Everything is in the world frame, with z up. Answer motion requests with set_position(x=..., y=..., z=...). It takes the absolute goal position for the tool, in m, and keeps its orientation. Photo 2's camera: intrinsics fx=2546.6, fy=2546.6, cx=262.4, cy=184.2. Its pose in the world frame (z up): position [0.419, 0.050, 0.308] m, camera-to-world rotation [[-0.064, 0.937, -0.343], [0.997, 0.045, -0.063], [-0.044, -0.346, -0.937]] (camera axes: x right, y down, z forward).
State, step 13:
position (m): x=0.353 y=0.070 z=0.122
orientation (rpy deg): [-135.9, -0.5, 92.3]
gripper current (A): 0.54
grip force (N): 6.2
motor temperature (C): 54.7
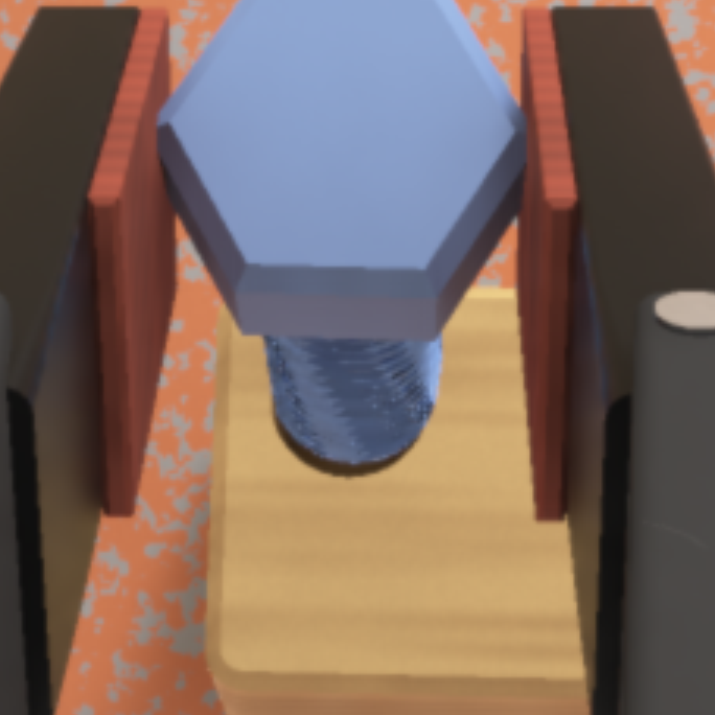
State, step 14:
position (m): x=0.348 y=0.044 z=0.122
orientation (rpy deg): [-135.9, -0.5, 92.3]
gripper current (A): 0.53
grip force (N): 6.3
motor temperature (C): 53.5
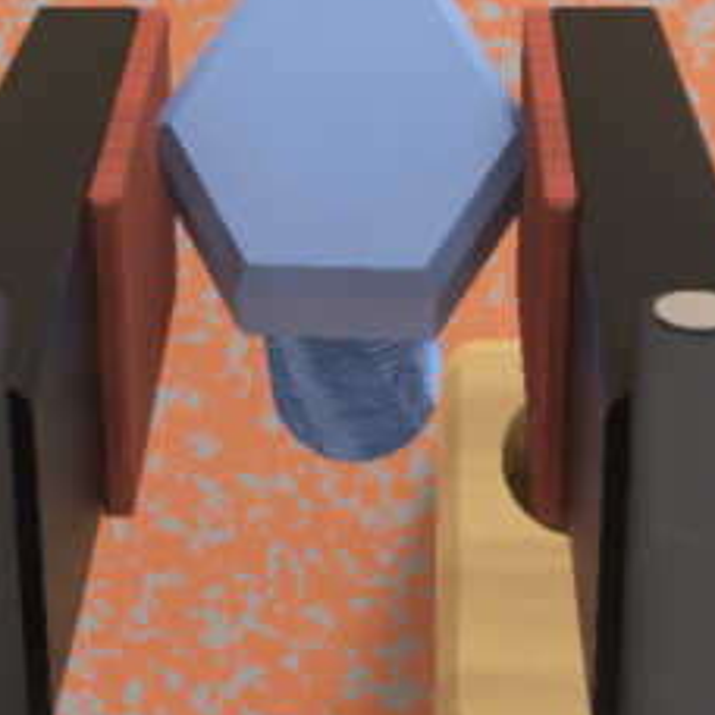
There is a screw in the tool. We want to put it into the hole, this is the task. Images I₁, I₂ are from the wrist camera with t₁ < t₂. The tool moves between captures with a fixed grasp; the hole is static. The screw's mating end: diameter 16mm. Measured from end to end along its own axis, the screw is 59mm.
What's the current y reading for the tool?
0.044
